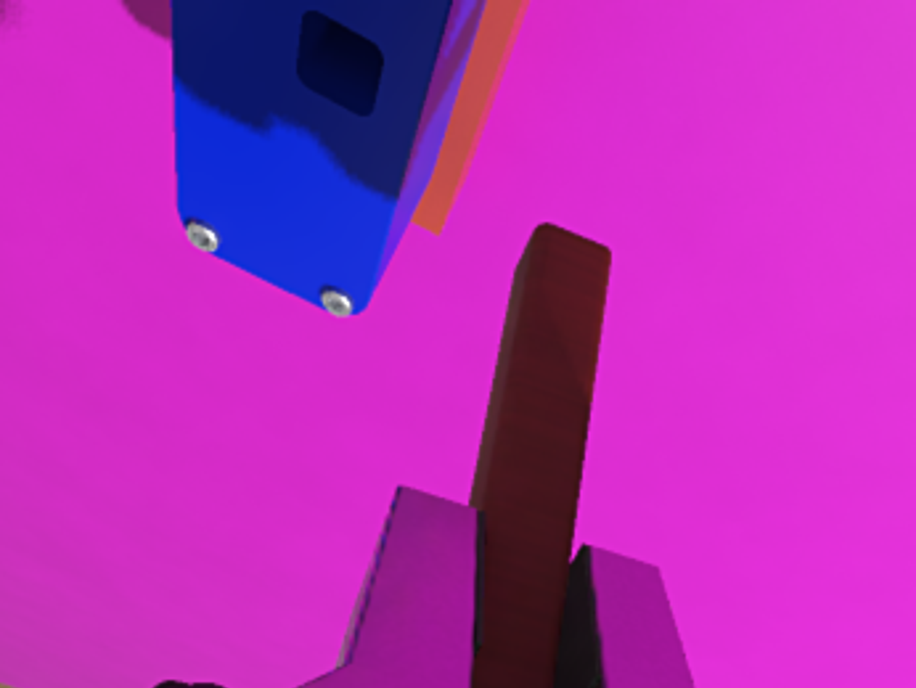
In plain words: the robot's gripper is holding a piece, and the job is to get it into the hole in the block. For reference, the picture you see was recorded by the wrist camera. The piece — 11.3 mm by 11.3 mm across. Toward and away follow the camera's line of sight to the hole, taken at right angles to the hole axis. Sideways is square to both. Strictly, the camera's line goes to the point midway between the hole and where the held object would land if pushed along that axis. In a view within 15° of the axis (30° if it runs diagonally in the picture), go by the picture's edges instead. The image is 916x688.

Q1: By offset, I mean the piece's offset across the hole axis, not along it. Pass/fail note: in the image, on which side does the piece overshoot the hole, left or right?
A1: Right
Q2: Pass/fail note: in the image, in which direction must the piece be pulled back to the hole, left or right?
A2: Left
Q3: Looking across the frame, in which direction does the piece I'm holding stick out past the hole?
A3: To the right.
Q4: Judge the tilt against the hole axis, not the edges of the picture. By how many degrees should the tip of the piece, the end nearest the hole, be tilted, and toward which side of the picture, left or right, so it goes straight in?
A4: 7.8° to the right
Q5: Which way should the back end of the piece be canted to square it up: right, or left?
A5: It should be canted left.
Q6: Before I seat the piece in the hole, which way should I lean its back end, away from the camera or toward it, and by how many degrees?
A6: Away from the camera, by 3.8 degrees.
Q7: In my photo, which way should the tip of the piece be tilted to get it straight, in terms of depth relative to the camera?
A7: Toward the camera
